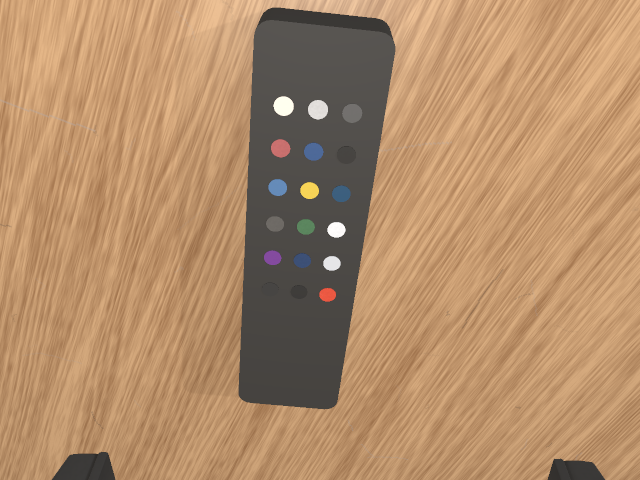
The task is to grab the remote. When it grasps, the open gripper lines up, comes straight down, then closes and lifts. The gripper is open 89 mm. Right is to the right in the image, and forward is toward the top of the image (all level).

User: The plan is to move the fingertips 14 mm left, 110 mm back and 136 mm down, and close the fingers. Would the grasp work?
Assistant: Yes
